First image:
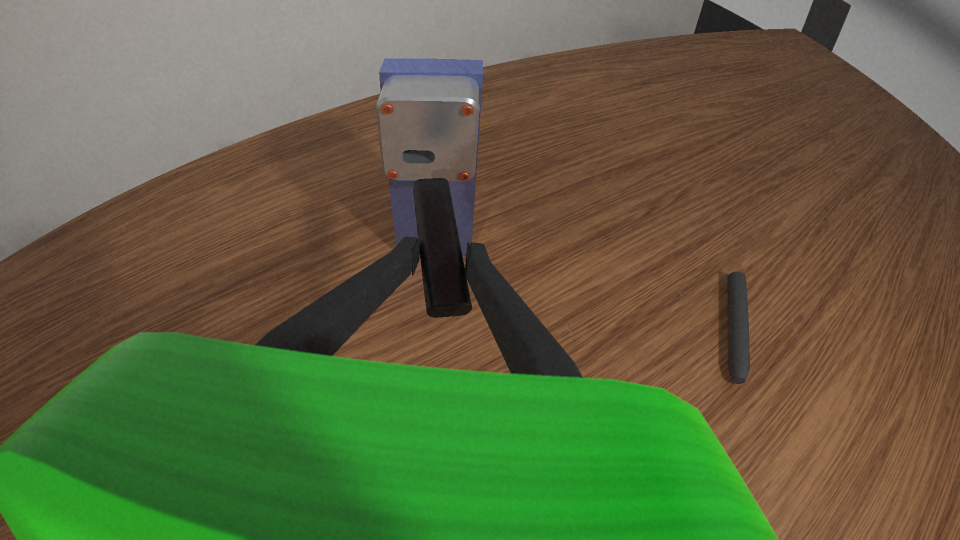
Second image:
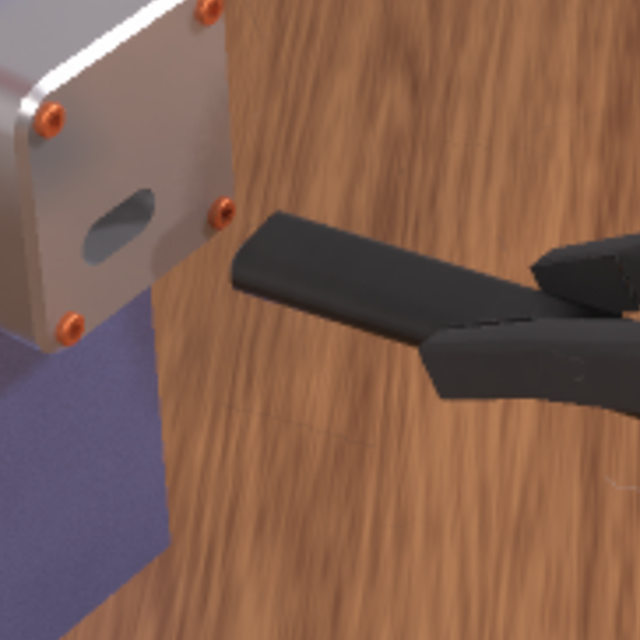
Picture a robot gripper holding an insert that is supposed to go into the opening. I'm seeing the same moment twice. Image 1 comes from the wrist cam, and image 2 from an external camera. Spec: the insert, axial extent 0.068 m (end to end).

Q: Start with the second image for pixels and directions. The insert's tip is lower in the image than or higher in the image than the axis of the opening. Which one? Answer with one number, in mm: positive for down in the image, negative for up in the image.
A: -5.5
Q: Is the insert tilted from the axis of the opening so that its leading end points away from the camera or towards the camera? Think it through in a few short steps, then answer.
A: Leading end at [255, 249]
30 mm back along its center line: [436, 306]
If it were straight, that would be at [419, 323]
The difference has a component of 11.2 px away from the camera
At about 3.3 px/mm, that's 11.2 / 3.3 = 3.4 mm
Its tail end leans asin(3.4 / 30) = 7° that way, so its leading end points towards the camera
Final answer: Towards
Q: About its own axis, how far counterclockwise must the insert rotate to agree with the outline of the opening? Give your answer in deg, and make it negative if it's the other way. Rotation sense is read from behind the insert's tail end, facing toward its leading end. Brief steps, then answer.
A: Across its leading end, its midline runs from [255, 230] to [256, 268]
Matched to the opening, that would run from [255, 231] to [256, 267]
So it's rolled about 2° clockwise
Final answer: 2
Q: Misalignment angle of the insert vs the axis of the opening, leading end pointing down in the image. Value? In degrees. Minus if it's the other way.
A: 7
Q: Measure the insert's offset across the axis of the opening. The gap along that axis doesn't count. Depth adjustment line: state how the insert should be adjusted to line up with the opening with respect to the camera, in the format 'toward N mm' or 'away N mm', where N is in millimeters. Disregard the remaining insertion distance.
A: toward 5.1 mm
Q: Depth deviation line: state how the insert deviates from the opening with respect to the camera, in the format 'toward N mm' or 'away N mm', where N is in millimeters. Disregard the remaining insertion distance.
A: away 5.1 mm
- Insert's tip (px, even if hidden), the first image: [430, 184]
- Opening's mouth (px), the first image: [418, 156]
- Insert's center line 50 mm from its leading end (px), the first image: [443, 271]
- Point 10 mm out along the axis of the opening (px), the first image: [416, 169]
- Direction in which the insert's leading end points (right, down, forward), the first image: [-0.17, -0.78, 0.61]
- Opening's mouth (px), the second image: [119, 226]
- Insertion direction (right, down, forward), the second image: [-0.78, -0.34, 0.53]
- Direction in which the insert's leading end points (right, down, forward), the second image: [-0.87, -0.26, 0.43]
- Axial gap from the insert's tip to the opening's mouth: 20.3 mm
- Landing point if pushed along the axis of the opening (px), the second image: [151, 202]
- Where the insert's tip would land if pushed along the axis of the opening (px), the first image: [433, 157]
